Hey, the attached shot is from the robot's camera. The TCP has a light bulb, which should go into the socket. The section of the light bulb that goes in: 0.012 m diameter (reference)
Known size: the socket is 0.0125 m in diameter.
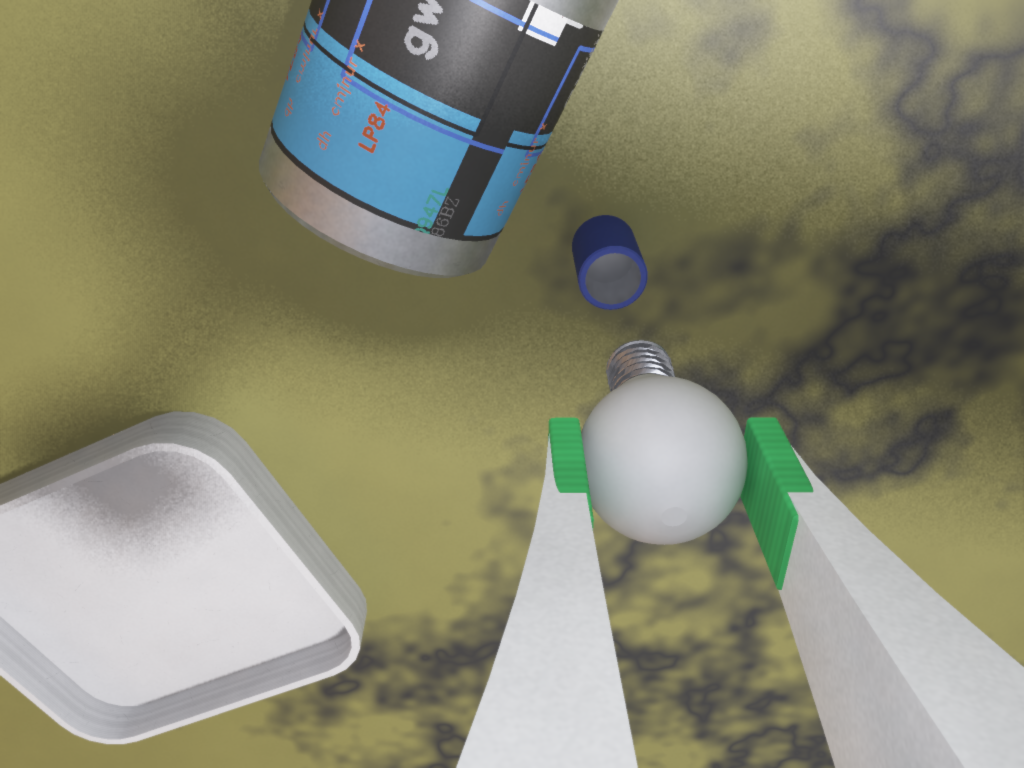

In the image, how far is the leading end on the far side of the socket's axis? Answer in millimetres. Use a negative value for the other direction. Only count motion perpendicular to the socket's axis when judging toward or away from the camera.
0
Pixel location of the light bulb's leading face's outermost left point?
(607, 374)
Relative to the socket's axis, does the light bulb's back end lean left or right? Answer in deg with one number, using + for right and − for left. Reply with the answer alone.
-1
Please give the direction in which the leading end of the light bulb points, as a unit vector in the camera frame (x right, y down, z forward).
[0.00, -0.55, 0.83]
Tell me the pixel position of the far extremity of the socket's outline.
(619, 303)
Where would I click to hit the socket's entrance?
(613, 279)
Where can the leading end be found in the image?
(638, 365)
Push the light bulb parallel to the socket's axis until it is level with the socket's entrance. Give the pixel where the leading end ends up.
(613, 278)
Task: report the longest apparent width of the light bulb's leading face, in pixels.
63
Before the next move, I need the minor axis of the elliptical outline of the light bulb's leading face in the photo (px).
52
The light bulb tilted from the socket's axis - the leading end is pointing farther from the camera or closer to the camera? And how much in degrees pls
2 deg closer
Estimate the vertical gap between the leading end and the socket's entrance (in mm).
39
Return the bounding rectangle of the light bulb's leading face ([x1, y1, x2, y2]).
[606, 338, 669, 391]
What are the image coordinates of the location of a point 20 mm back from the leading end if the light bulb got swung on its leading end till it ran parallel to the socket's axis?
(655, 427)
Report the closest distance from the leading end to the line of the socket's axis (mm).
0
